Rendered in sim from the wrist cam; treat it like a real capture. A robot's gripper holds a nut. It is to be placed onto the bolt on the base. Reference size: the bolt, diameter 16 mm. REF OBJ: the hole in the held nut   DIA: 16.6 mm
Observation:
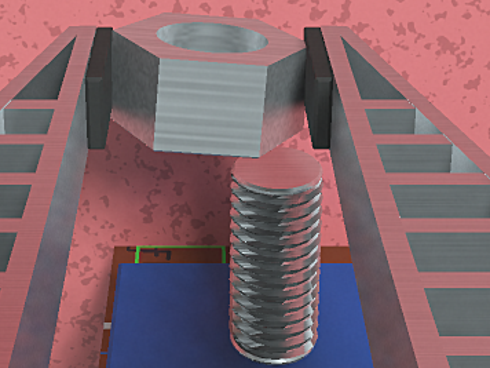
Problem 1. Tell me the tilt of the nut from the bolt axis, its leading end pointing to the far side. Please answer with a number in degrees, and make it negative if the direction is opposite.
-7.5
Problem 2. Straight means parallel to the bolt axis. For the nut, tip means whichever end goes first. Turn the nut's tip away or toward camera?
away
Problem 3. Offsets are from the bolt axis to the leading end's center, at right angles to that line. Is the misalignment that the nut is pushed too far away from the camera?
No
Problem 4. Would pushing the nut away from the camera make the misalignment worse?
No
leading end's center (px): (205, 124)
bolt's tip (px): (277, 166)
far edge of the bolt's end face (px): (276, 146)
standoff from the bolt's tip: 16.4 mm
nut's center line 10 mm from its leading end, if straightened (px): (205, 63)
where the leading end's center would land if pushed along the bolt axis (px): (205, 219)
